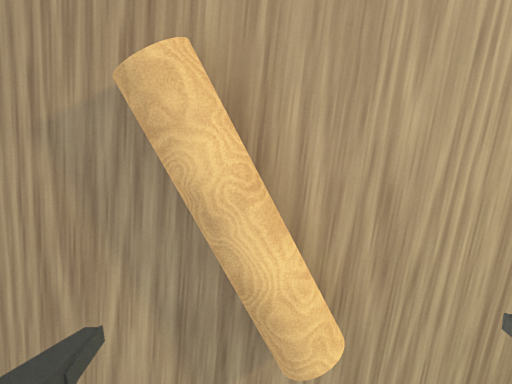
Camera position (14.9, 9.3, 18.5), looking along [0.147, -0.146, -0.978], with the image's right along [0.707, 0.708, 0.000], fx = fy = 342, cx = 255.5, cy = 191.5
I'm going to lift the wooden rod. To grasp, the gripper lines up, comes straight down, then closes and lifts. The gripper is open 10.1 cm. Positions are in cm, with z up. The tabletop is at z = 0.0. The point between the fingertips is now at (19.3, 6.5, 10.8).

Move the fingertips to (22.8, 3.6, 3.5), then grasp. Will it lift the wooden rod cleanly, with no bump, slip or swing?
No.
